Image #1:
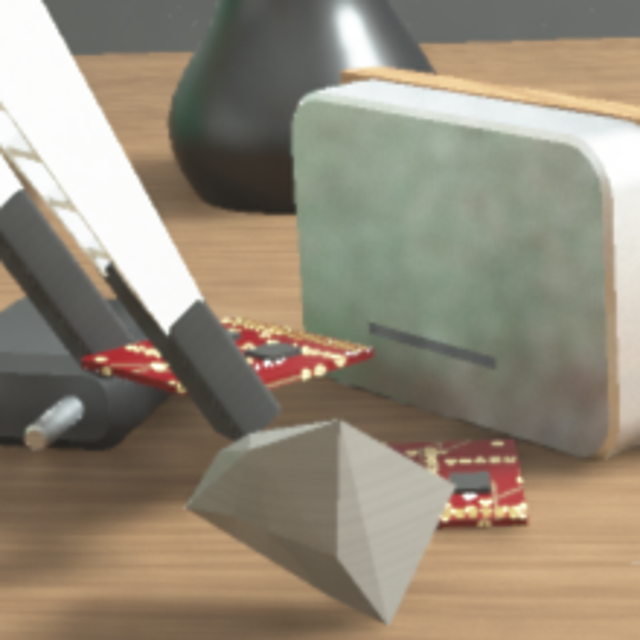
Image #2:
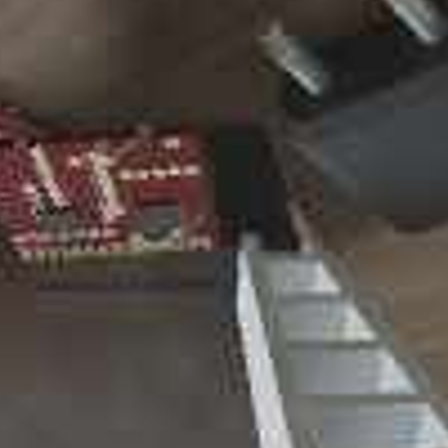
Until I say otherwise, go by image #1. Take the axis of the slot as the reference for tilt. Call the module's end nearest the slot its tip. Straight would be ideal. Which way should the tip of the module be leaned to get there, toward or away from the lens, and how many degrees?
Toward the lens, 7°
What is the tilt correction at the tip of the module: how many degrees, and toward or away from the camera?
7° toward the camera
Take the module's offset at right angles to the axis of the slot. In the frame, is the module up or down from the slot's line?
It's up from the line in the frame.
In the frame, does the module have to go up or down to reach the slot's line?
It has to go down in the frame.
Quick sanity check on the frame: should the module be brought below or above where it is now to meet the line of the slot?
Below
